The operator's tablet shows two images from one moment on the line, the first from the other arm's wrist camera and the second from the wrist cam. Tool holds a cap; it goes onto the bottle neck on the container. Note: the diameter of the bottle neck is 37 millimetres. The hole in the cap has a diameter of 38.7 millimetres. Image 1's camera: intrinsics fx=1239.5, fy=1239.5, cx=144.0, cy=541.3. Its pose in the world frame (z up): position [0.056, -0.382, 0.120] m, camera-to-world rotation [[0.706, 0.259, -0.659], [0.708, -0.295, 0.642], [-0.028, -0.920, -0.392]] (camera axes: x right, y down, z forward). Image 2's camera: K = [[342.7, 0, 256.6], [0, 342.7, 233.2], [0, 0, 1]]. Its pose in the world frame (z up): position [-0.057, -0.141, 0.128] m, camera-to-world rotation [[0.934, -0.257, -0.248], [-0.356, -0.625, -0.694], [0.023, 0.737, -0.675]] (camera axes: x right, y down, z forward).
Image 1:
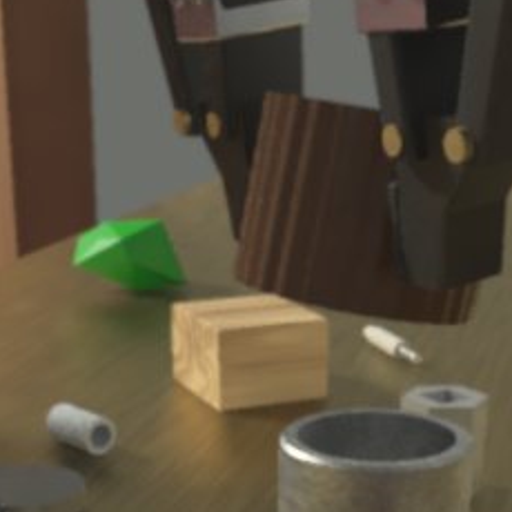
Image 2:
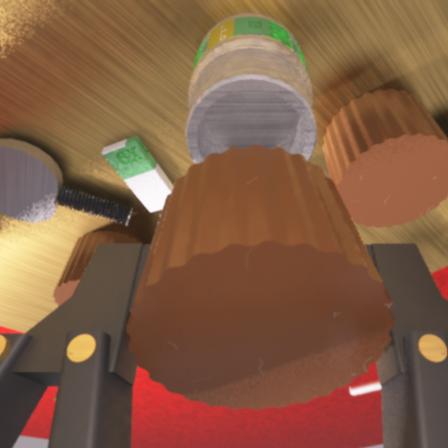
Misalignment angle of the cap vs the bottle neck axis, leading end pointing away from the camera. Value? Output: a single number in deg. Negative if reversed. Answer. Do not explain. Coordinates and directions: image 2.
11

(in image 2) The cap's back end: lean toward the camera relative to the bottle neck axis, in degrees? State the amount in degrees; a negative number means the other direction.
11
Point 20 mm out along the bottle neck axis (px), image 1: [380, 332]
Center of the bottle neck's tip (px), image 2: [251, 142]

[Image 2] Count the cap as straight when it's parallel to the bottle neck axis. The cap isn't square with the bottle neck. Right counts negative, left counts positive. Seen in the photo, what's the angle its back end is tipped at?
-2°

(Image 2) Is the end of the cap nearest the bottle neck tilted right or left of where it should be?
left
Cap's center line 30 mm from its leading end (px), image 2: [262, 334]
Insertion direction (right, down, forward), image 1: [0.03, 0.92, 0.39]
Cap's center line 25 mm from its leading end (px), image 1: [382, 153]
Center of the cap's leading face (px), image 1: [351, 296]
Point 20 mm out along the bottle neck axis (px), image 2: [252, 188]
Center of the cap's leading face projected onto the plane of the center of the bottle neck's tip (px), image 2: [252, 162]

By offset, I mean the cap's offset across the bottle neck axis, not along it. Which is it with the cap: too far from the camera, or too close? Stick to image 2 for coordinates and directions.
Too far from the camera, 7 mm.

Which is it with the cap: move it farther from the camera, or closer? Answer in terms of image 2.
Move it closer to the camera, 7 mm.
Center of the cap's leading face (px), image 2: [253, 231]
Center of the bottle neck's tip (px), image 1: [375, 435]
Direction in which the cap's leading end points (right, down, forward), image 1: [-0.16, 0.93, 0.34]
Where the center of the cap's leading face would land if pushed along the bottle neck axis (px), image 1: [345, 441]

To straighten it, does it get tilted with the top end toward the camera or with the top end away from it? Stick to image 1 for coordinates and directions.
Top toward

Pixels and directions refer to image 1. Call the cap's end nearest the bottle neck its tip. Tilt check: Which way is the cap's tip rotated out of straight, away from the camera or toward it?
The tip is rotated 5° toward the camera.
